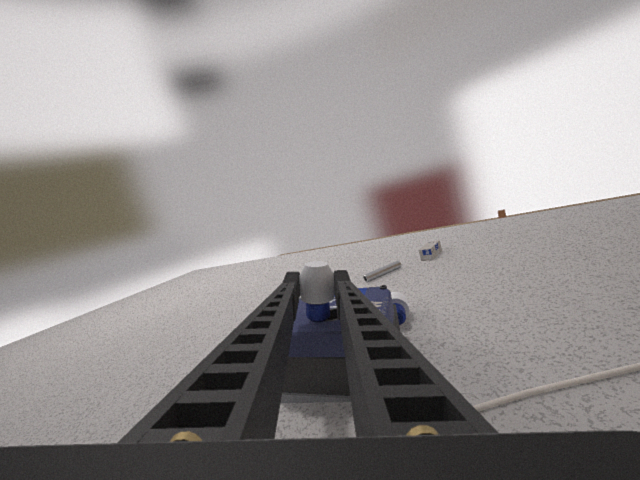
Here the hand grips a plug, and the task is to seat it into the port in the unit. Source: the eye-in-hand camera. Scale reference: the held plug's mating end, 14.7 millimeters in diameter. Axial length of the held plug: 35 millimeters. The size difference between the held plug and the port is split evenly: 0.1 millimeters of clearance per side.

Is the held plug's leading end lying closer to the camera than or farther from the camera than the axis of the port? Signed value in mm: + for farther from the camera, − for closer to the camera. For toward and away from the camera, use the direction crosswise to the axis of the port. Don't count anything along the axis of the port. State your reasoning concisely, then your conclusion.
Tip at (318, 318), port at (332, 314)
Gap along the axis ≈ 1.0 mm
Pushed straight in, it lands at (318, 320)
Its miss has a component of 2.4 px closer to the camera
Scale that way ≈ 0.7 px/mm
Offset = 2.4 / 0.7 = 3.4 mm
Answer: -3.4
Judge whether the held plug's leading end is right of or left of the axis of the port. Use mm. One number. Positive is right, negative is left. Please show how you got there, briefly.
Tip at (318, 318), port at (332, 314)
Gap along the axis ≈ 1.0 mm
Pushed straight in, it lands at (318, 320)
Its miss has a component of 14.6 px left
Scale that way ≈ 1.6 px/mm
Offset = 14.6 / 1.6 = 9.1 mm
Answer: -9.1
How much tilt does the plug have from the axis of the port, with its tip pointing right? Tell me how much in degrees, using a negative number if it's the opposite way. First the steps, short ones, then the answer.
Tip at (318, 318)
30 mm back along its center line: (316, 271)
If it were straight, that would be at (308, 272)
The difference has a component of 8.5 px right
At about 1.67 px/mm, that's 8.5 / 1.67 = 5.1 mm
Its rear end leans asin(5.1 / 30) = 10° that way, so its tip points left
Answer: -10
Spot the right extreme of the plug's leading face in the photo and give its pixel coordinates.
(326, 318)
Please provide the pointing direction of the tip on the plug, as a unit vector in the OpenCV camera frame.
[0.03, 0.98, 0.18]
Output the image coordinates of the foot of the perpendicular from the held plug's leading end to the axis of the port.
(331, 313)
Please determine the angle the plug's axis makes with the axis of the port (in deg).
10°
